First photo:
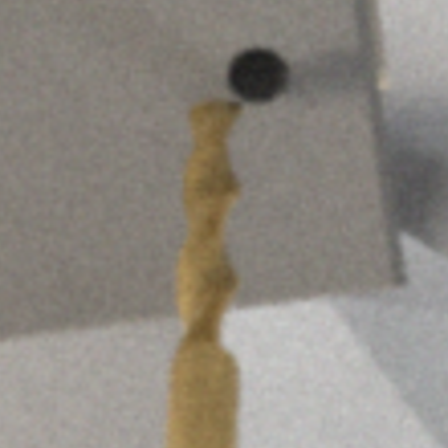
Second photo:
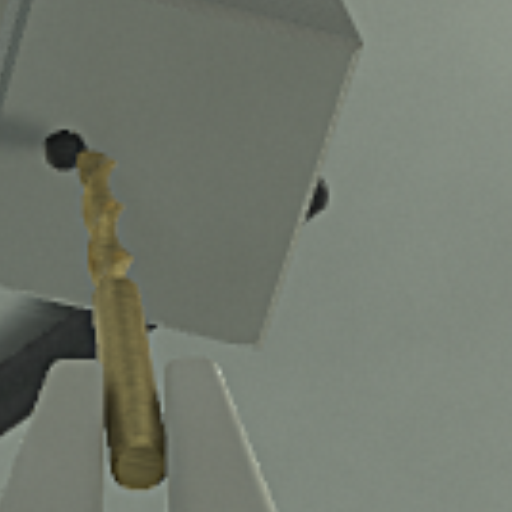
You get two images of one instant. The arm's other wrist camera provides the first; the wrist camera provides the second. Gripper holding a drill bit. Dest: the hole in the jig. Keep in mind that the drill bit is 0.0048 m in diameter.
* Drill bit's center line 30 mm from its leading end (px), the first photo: x=206, y=339
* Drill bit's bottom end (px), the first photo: x=216, y=110
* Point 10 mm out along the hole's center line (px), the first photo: x=261, y=133
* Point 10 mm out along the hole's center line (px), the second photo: x=62, y=189
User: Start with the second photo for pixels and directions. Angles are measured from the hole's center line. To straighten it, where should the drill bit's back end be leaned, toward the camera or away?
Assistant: It should be leaned away from the camera.
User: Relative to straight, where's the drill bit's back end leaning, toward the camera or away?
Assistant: It's leaning toward the camera.
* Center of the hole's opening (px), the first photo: x=258, y=77
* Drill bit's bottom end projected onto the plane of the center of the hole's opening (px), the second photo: x=96, y=150
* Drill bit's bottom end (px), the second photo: x=96, y=160
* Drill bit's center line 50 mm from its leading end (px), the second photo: x=130, y=395
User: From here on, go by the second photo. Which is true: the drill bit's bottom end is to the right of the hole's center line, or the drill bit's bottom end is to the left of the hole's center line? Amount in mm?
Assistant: Right, 3.9 mm
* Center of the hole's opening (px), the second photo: x=64, y=150
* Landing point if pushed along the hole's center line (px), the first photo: x=216, y=94
